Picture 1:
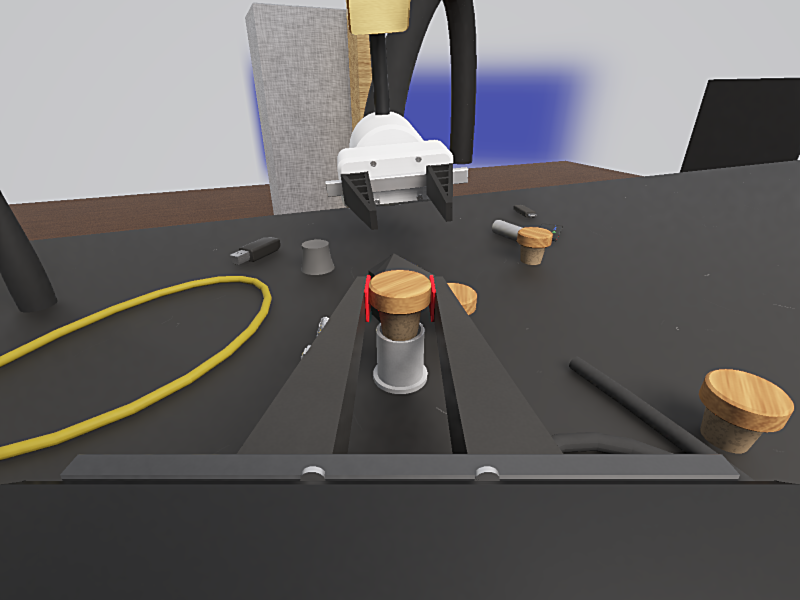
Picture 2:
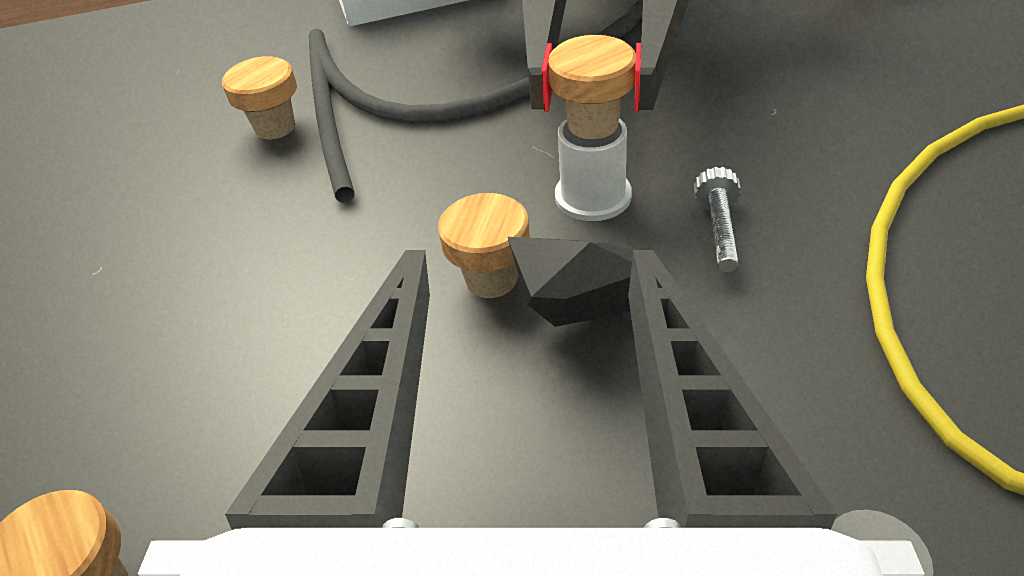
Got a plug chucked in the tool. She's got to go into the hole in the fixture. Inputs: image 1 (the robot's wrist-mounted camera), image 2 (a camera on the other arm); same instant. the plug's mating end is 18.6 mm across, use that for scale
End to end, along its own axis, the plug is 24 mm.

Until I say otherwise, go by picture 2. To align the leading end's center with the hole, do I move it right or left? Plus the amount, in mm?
0 mm

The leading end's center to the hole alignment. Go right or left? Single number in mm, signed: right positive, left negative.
0

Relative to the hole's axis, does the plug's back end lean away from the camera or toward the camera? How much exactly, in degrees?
0 deg

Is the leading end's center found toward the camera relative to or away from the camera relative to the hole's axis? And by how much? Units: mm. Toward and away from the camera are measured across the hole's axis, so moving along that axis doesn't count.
3 mm away

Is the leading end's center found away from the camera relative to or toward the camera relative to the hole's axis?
Away

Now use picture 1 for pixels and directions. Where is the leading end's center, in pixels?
[400, 331]

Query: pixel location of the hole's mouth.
[400, 328]

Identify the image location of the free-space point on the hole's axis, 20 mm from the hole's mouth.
[400, 288]

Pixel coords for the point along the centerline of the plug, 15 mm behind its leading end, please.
[400, 301]

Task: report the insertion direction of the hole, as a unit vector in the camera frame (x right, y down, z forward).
[0.00, 0.89, 0.46]

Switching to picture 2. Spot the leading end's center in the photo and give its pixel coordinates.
[593, 124]

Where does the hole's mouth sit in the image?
[592, 129]

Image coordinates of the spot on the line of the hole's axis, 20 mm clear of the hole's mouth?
[591, 73]

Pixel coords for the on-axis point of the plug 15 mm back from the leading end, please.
[592, 83]

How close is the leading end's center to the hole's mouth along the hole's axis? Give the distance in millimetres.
0 mm

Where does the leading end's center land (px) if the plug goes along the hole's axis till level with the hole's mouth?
[593, 125]

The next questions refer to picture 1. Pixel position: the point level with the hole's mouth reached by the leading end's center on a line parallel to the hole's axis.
[400, 331]
